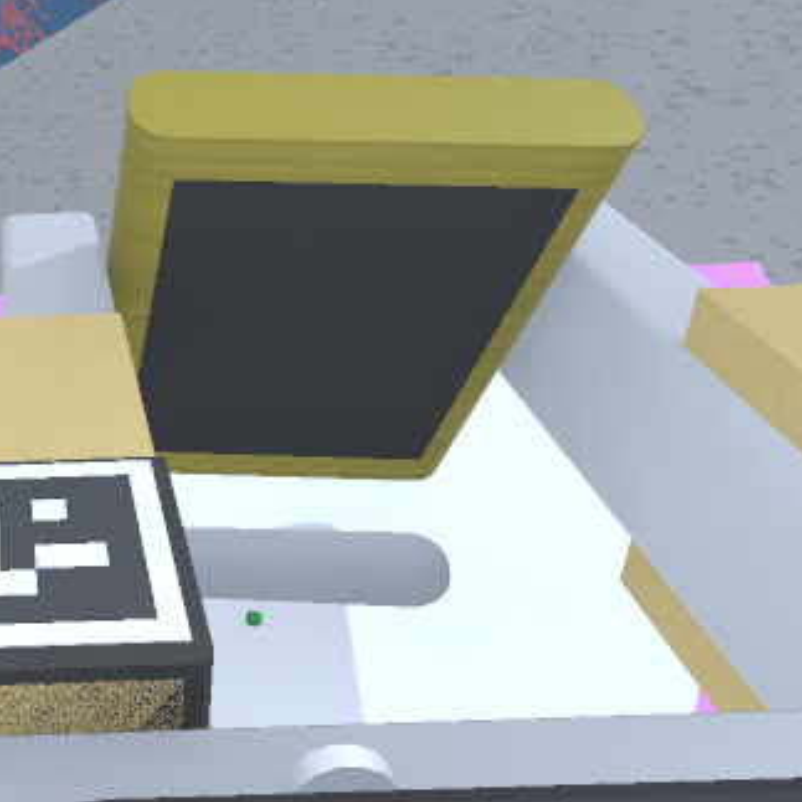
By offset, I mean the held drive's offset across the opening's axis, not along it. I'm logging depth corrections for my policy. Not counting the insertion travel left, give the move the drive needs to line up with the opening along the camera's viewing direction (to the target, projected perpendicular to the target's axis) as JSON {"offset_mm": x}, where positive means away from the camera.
{"offset_mm": -5.1}
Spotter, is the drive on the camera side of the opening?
No
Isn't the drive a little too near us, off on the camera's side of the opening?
No
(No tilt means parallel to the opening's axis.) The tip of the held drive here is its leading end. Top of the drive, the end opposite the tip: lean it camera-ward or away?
Away
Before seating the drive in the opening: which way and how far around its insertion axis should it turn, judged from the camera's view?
clockwise 9°
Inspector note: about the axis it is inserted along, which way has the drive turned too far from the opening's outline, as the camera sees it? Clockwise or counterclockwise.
counterclockwise
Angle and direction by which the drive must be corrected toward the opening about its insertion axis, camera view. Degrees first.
9° clockwise
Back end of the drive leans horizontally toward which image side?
Right
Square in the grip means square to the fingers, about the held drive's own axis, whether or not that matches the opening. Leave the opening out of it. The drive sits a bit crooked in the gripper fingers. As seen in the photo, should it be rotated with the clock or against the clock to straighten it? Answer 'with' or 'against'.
against
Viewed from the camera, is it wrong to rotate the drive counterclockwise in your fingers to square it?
No
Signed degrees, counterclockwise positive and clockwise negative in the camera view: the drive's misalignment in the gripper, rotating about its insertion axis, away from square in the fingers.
-3°
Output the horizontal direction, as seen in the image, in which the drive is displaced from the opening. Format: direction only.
right
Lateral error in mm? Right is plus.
2.3 mm
